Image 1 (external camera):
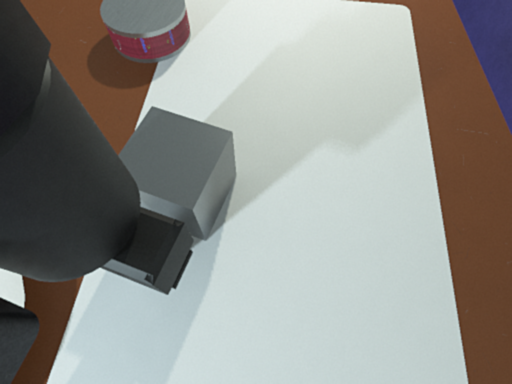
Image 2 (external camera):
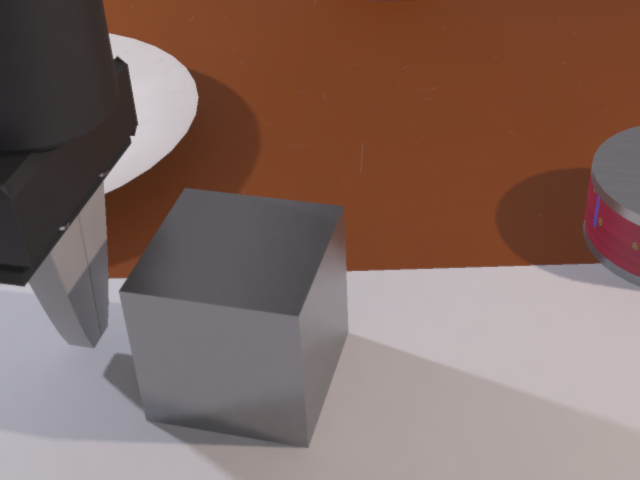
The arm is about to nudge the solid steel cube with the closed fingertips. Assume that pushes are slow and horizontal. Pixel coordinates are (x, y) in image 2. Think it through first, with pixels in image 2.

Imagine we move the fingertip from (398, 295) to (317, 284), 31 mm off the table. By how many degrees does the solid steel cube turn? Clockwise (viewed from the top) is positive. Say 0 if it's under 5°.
Center of mass: (244, 313)
Looking along the push, its line passes 23 mm right of the center of mass.
Pushing on the right turns it counterclockwise.
Answer: -6
